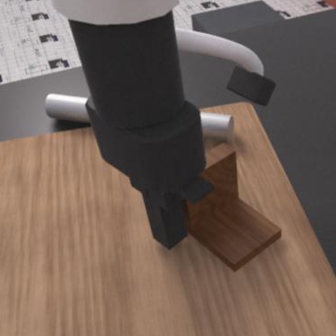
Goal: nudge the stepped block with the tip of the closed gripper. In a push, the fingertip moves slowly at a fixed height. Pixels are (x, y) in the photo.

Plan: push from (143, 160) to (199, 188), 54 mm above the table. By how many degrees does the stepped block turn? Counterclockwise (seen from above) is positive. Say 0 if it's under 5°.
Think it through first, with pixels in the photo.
In the photo, it goes mostly right.
The center of mass is at (218, 205). Projected to the push's height, it's at (215, 178).
The push's line passes below the center of mass.
Pushing right, below the center of mass, turns it counterclockwise.
Answer: 30
